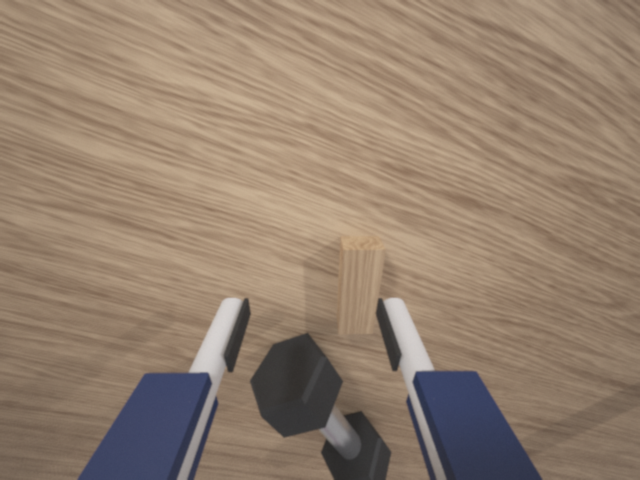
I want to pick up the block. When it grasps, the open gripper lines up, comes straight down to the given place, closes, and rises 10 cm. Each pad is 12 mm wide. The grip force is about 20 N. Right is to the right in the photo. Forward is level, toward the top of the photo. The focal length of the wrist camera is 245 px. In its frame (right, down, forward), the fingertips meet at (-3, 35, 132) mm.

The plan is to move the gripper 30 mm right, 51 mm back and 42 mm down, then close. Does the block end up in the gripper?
Yes

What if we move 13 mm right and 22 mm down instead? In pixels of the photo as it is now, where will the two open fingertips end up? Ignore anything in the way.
(279, 279) and (389, 280)

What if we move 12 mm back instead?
(252, 321) and (374, 321)

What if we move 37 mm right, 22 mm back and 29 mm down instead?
(318, 299) and (417, 299)
